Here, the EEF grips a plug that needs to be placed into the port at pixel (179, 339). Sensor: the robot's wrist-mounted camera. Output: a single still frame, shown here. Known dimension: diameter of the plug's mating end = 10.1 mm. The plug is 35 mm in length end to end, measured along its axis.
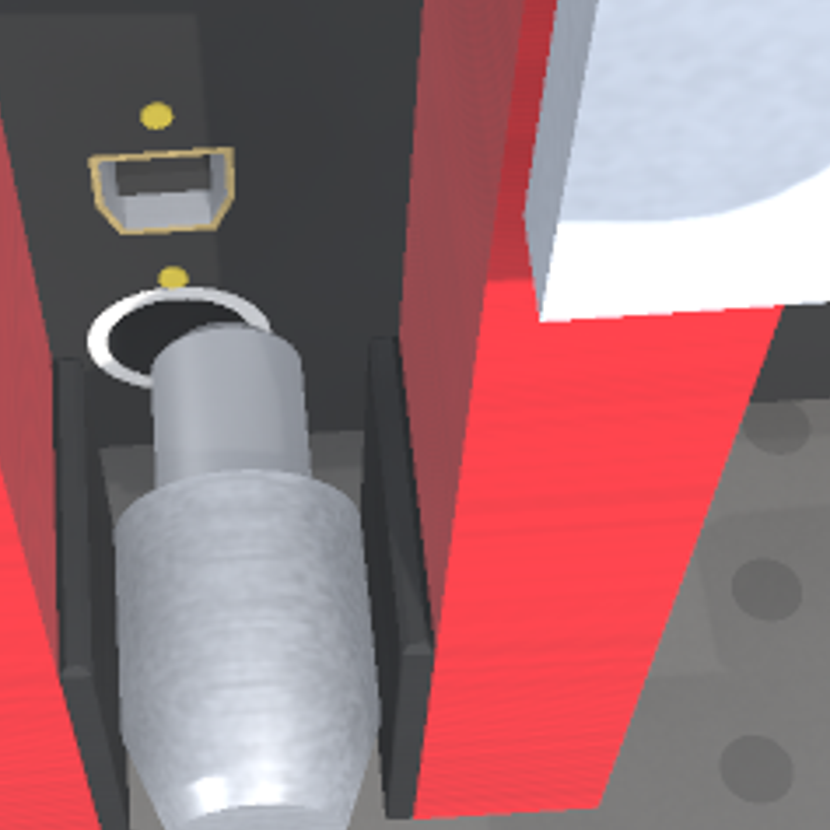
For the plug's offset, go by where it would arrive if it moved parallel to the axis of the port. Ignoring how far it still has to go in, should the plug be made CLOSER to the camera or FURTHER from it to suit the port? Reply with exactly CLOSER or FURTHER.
FURTHER
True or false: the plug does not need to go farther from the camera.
False
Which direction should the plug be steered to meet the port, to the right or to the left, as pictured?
It should be steered to the left.
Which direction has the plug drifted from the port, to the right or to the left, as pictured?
It has drifted to the right.
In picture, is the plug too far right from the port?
Yes
